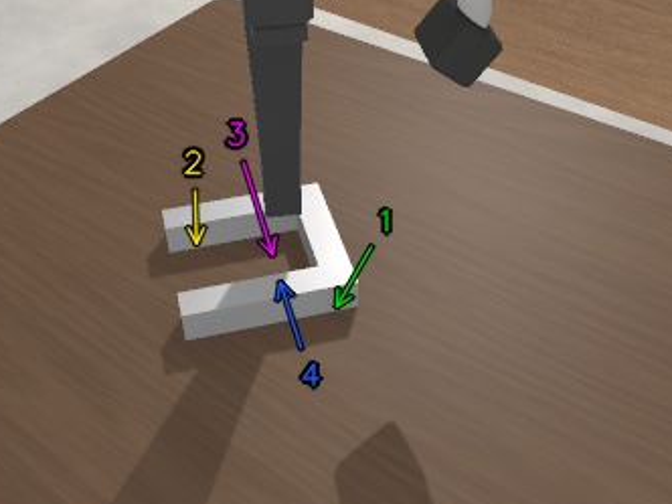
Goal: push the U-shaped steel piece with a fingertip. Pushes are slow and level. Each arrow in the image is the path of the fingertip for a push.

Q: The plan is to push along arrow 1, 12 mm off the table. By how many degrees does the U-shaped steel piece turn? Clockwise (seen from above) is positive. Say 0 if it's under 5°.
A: 18
